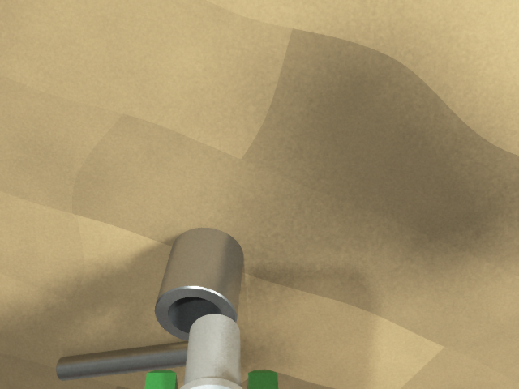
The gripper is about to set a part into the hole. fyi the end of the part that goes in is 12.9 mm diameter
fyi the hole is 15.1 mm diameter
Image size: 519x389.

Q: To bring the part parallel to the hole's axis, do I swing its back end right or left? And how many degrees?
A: left, 4 degrees
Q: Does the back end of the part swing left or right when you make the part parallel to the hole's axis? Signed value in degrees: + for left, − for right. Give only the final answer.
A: 4
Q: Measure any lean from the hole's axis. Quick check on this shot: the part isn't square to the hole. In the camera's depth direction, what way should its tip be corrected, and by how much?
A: Toward the camera, 11°
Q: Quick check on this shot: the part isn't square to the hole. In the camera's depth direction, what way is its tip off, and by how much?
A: Away from the camera, 11°
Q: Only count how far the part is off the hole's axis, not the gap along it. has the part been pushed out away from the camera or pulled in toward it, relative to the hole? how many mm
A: pulled in toward the camera, 3.8 mm
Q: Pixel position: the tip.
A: (214, 334)
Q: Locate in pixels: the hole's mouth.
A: (195, 316)
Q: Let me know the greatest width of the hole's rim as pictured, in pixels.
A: 56 px
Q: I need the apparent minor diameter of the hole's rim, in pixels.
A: 37 px
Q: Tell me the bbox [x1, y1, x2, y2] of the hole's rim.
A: [167, 297, 223, 334]
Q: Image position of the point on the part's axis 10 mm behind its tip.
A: (213, 362)
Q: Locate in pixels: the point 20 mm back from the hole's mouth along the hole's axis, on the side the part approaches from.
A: (182, 380)
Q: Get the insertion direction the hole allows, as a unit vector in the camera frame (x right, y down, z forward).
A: [0.07, -0.59, 0.81]
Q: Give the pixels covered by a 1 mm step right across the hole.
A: 3.7
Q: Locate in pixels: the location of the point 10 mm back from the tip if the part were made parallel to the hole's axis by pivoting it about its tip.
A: (209, 367)
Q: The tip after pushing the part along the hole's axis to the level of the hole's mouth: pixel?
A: (218, 310)
